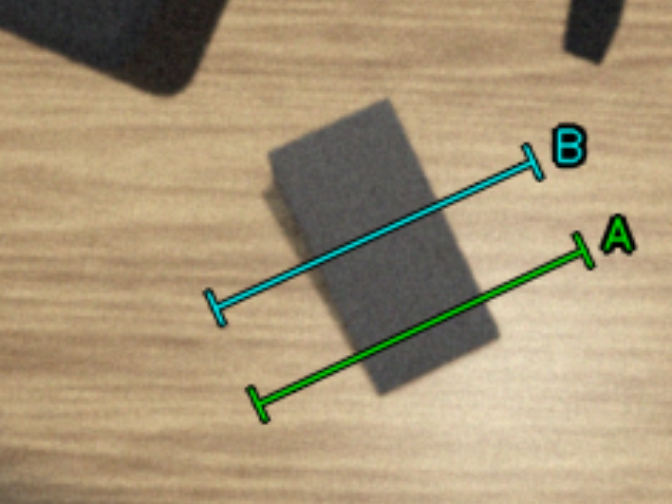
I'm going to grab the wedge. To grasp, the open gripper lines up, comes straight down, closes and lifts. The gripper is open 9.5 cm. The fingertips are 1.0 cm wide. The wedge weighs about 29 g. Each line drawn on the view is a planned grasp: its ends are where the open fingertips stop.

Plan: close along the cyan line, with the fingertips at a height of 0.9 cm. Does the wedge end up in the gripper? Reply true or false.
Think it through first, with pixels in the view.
Open fingertips: [215, 308] and [533, 161]
Way in: clear.
The fingers overlap it by 0.7 cm from their tips.
Width at the pads: 3.5 cm
Once gripped, the pads press on it head-on.
Weight: about 29 g
Center of mass: [370, 221], 0.4 cm horizontally from the middle of where it's gripped
The pads can hold that.
Answer: true
